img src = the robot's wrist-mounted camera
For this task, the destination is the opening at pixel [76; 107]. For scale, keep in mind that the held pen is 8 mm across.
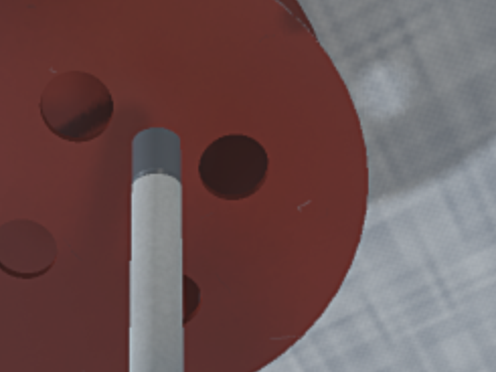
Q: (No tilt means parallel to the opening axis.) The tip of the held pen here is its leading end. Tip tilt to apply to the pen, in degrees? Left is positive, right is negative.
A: -3°
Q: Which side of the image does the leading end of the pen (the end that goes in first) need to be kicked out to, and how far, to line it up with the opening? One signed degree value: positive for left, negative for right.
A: -3°
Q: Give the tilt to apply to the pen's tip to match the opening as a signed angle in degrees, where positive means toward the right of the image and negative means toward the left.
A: +3°
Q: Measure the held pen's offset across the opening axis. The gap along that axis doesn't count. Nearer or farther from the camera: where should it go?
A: farther
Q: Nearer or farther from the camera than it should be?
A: nearer
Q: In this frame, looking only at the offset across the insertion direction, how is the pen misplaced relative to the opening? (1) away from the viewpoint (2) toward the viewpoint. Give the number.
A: 2
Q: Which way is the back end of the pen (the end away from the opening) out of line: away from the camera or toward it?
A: Away from the camera
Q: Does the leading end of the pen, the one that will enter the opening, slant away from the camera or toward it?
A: toward
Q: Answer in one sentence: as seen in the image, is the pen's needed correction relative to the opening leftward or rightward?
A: Its needed correction is leftward.
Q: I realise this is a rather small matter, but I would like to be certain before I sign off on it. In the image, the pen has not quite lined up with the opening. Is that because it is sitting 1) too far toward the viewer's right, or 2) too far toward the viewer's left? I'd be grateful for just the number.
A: 1
